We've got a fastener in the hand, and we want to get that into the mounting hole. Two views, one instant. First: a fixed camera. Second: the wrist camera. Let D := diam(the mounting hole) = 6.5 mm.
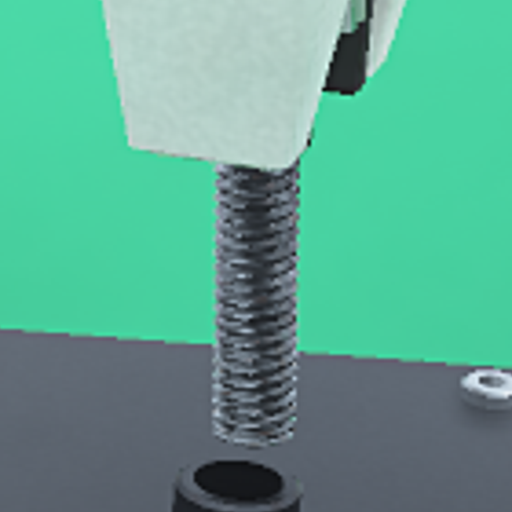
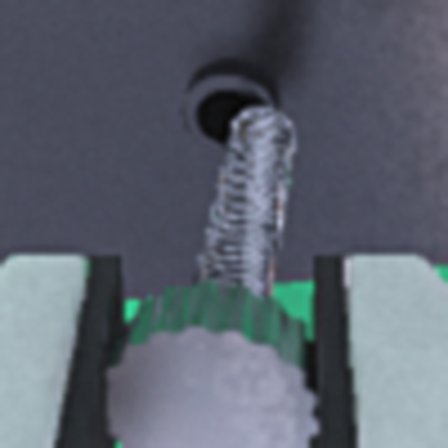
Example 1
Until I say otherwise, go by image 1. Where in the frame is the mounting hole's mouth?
[238, 480]

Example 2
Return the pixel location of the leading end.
[254, 431]

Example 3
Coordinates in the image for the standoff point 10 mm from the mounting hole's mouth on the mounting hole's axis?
[251, 353]

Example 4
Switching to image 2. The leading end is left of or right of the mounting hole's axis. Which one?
Right

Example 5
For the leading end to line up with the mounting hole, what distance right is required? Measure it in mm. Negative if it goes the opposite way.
-3

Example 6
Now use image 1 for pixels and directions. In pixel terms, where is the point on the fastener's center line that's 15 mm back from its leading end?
[256, 237]

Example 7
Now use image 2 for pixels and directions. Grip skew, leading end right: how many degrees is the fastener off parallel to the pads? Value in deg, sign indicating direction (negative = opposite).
5.4

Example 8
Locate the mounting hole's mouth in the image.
[228, 118]

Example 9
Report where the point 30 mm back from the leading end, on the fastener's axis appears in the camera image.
[221, 351]

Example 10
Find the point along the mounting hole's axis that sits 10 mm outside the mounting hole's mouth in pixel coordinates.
[214, 183]

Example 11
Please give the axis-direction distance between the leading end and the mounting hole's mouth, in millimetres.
2 mm

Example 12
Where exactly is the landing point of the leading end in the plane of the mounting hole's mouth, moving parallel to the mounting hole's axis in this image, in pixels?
[265, 120]

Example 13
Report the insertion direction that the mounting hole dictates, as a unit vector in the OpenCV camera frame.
[0.10, -0.54, 0.83]

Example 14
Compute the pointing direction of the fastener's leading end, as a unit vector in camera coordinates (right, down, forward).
[0.09, -0.47, 0.88]

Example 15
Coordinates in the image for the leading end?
[263, 134]

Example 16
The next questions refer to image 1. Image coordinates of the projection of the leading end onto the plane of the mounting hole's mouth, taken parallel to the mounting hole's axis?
[251, 460]

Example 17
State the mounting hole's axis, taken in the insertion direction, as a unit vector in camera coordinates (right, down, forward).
[0.00, 0.87, 0.50]

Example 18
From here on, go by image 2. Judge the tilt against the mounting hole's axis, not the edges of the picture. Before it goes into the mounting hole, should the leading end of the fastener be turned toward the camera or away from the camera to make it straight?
toward

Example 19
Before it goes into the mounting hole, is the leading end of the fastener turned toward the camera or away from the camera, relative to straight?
away
